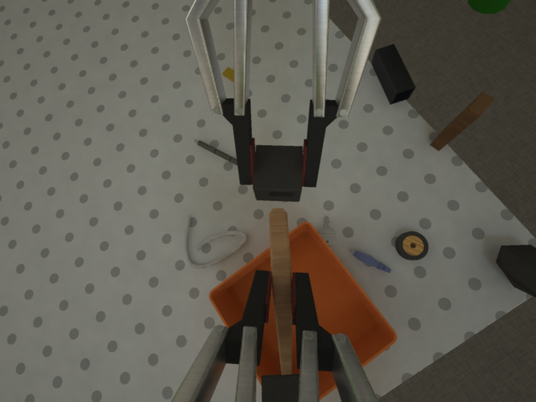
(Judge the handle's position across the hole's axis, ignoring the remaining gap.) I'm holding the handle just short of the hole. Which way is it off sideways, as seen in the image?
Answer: Left.
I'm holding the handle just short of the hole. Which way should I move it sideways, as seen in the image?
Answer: Right.
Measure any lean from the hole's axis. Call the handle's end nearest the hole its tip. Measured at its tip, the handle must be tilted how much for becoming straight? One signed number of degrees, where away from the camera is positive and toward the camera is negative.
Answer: -6°
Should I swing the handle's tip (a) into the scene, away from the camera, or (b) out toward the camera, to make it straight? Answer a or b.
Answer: b
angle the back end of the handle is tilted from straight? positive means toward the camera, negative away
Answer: +6°
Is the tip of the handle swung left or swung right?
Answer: It's swung left.
